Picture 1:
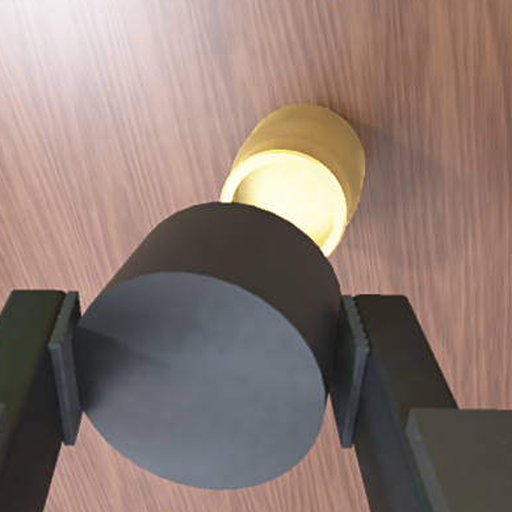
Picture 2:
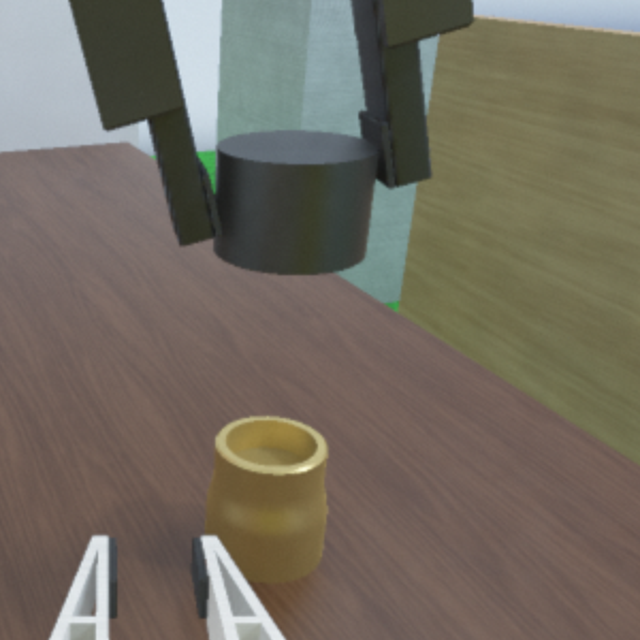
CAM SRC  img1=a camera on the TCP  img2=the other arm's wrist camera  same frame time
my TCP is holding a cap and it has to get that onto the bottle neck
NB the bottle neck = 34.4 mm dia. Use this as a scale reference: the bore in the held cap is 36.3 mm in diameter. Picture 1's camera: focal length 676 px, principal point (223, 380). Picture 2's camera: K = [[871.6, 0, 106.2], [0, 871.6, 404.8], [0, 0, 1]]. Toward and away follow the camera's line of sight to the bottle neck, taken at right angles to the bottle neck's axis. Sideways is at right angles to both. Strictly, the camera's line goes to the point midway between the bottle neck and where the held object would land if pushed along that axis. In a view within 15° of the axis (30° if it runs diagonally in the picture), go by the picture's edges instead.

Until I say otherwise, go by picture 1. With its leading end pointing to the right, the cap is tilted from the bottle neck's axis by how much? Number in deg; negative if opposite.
0.0

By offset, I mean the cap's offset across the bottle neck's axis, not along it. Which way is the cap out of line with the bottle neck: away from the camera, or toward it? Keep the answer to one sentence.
It is out of line toward the camera.

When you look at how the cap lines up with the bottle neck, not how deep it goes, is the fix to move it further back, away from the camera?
Yes

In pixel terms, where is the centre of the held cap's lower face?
(233, 306)

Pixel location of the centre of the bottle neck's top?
(281, 215)

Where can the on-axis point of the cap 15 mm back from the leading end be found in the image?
(213, 349)

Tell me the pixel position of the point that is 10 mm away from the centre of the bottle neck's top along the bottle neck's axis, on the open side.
(274, 230)

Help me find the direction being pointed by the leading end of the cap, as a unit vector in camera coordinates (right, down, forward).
[0.24, -0.56, 0.79]

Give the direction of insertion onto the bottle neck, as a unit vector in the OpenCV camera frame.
[0.24, -0.56, 0.79]

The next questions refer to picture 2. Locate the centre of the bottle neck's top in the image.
(271, 442)

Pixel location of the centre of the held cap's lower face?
(288, 250)

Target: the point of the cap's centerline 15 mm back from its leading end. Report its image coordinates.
(292, 194)

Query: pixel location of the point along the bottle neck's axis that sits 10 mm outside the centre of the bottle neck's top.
(273, 414)

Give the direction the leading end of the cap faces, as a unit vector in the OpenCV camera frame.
[0.02, 0.88, 0.47]

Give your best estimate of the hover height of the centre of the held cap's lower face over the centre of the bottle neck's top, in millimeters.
64 mm

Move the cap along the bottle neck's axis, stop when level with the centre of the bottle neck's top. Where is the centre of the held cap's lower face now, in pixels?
(271, 455)

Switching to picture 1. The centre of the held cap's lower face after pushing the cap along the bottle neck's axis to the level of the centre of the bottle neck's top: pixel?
(289, 188)

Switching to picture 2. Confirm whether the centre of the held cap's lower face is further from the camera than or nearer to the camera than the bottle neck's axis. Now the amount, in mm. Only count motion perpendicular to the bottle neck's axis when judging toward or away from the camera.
nearer, 8 mm

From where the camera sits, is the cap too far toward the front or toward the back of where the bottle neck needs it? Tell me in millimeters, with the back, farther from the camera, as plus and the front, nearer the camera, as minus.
-8 mm
